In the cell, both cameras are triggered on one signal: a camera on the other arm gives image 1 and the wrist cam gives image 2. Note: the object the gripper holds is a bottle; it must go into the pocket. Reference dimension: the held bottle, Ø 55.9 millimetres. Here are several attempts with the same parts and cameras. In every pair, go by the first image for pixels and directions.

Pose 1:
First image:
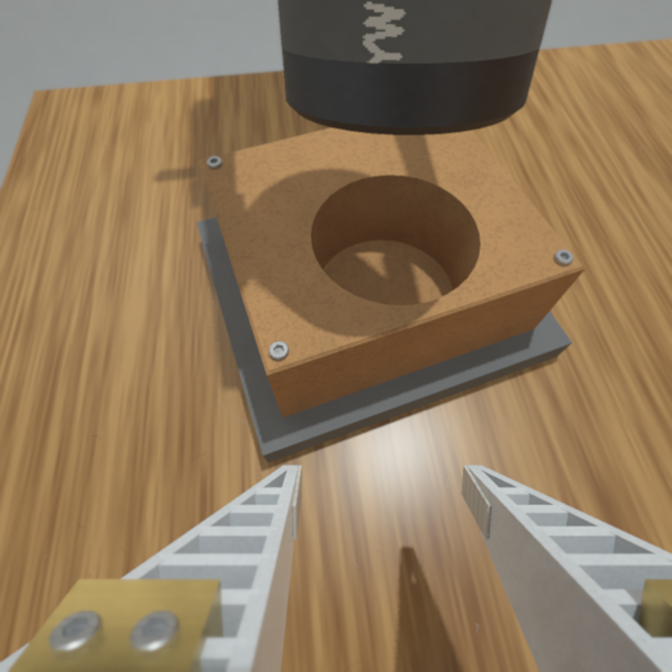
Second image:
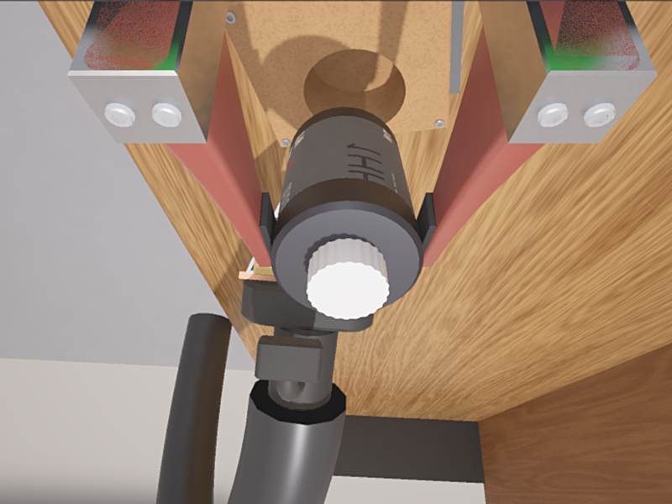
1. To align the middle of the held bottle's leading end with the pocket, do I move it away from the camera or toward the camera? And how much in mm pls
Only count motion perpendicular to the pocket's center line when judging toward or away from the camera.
away, 1.5 mm
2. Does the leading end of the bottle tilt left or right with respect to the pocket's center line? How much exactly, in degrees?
right, 4°
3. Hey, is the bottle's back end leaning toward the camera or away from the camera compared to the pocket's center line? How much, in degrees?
away, 20°

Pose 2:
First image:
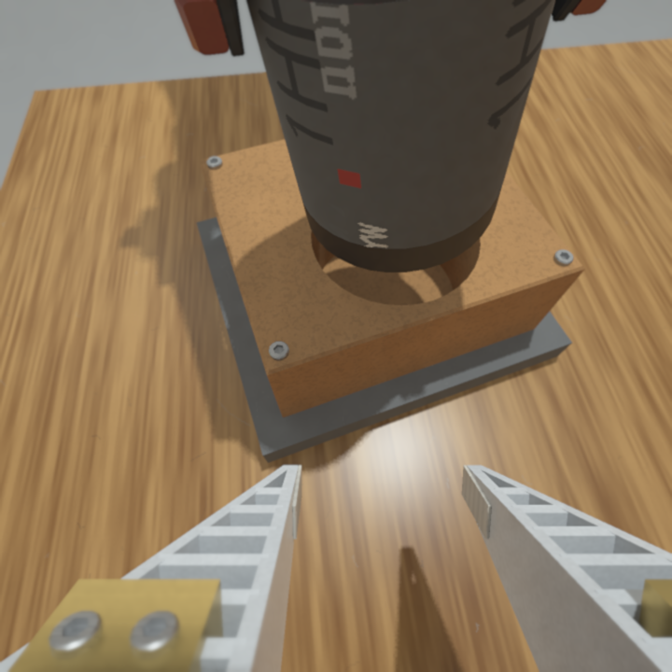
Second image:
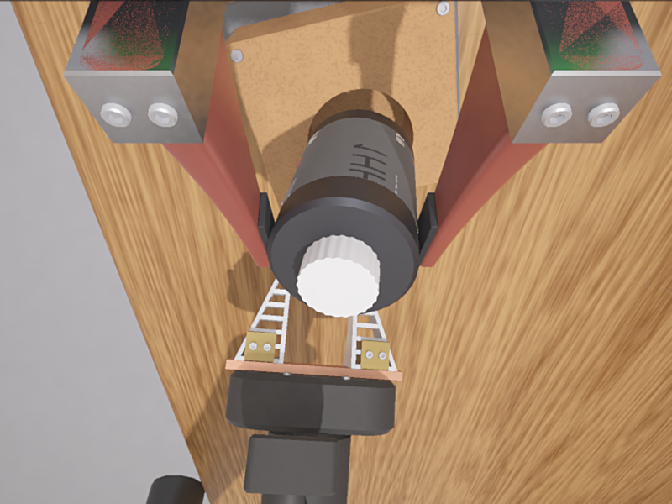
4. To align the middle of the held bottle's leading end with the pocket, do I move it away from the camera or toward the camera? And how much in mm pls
away, 2.7 mm
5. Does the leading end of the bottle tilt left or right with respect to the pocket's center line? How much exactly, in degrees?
right, 7°
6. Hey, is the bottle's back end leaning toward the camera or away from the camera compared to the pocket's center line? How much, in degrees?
toward, 3°

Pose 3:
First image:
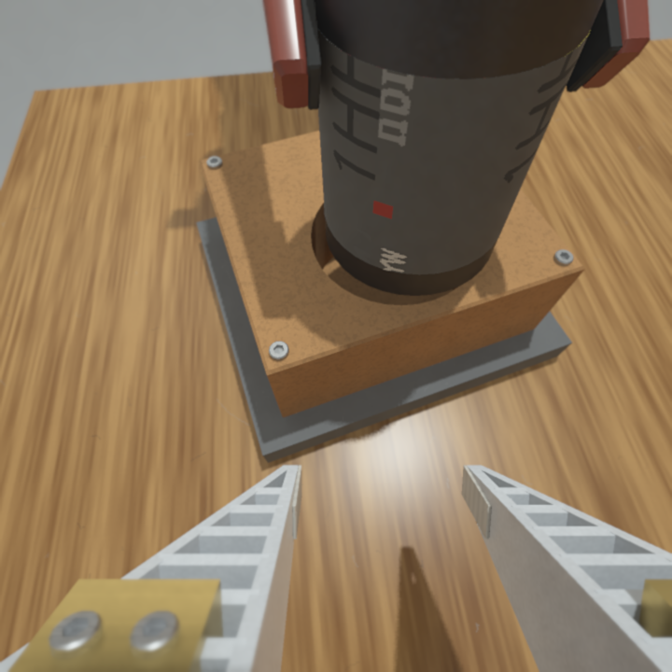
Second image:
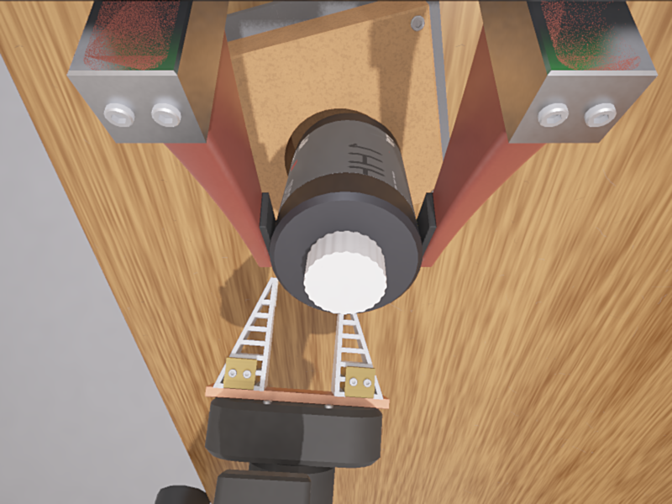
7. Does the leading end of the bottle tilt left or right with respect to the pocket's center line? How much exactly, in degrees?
right, 2°
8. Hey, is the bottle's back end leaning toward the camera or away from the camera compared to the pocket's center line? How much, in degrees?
away, 2°

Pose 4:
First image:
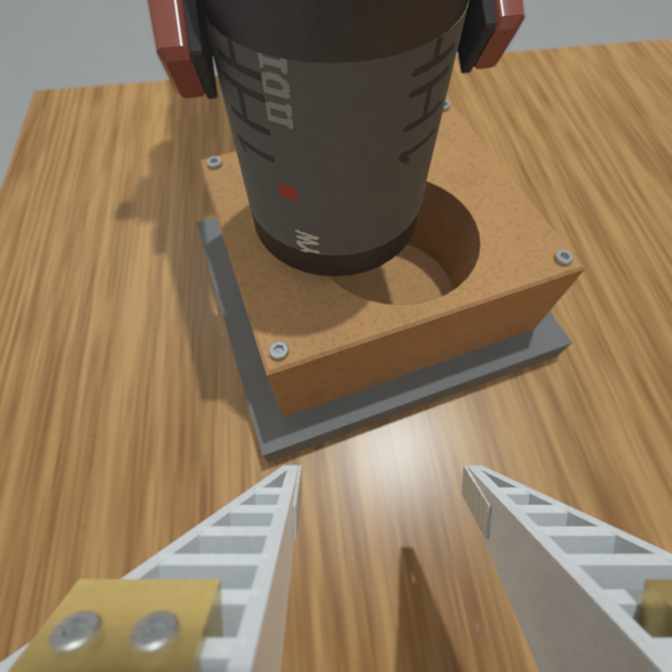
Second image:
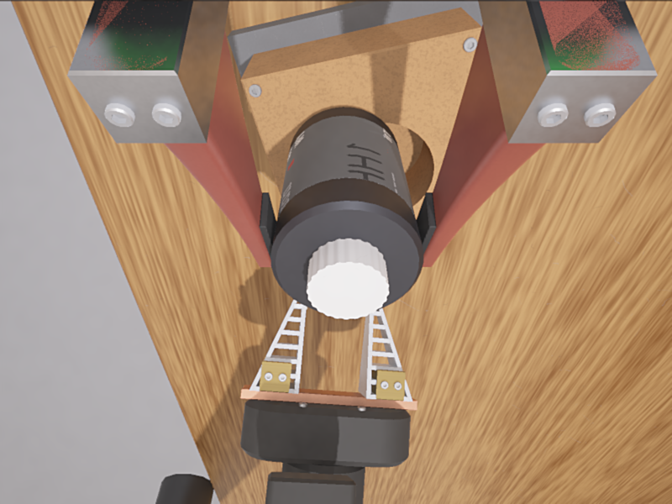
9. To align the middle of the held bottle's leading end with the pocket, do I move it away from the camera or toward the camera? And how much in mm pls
toward, 5.3 mm
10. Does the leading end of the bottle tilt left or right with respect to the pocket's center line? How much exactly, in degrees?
0°
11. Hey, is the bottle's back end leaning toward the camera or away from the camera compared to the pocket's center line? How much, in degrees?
0°
